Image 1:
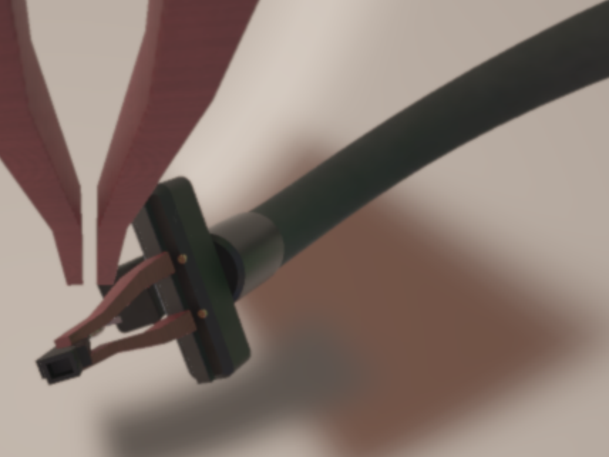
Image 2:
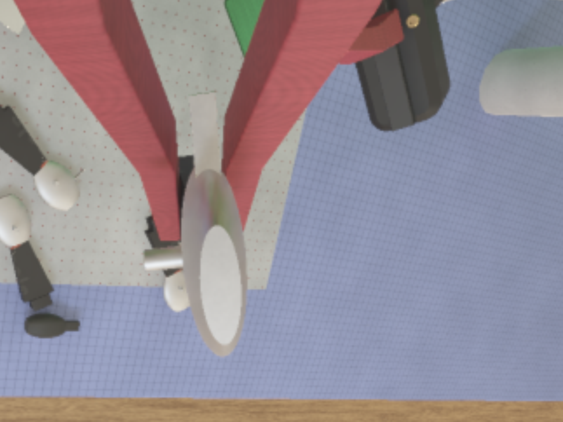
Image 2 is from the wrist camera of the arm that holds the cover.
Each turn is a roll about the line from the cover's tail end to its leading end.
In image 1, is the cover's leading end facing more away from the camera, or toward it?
toward
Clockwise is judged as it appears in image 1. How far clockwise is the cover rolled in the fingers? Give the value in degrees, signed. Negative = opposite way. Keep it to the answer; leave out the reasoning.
+4.3
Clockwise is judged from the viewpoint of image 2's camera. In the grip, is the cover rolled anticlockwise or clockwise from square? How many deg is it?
4.3° anticlockwise
